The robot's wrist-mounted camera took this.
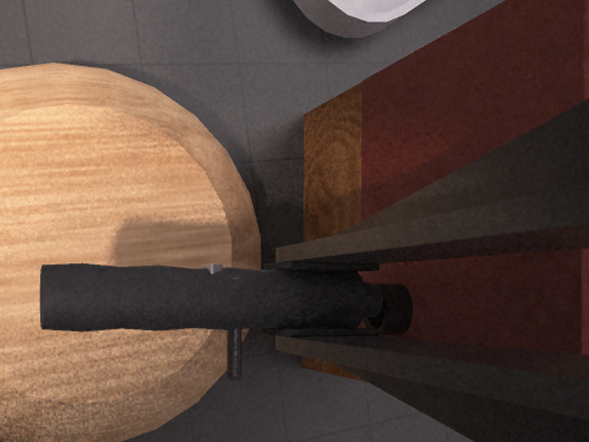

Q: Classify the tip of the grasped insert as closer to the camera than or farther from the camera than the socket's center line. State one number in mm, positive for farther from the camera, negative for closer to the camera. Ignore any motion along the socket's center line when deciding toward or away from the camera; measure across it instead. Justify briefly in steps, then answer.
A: Tip at (374, 299), socket at (374, 309)
Gap along the axis ≈ 1.8 mm
Pushed straight in, it lands at (381, 299)
Its miss has a component of 7.3 px closer to the camera
Scale that way ≈ 2.2 px/mm
Offset = 7.3 / 2.2 = 3.3 mm
=> -3.3

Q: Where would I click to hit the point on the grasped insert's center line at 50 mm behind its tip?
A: (146, 298)

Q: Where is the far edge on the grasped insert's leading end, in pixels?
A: (366, 299)

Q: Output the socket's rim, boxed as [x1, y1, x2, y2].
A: [365, 291, 383, 327]

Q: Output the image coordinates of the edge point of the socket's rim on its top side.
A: (374, 291)

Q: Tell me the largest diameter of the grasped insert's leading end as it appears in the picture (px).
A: 34 px

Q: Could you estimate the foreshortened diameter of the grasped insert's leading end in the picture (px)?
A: 16 px

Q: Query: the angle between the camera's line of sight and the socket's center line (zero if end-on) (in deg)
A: 61°

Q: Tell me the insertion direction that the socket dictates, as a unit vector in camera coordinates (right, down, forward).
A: [0.91, 0.00, 0.42]

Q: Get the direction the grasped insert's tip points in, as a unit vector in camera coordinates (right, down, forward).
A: [0.91, 0.00, 0.42]

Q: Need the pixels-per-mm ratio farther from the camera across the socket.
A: 2.2

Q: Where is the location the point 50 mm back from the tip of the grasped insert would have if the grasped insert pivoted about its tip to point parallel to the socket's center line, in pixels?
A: (146, 298)
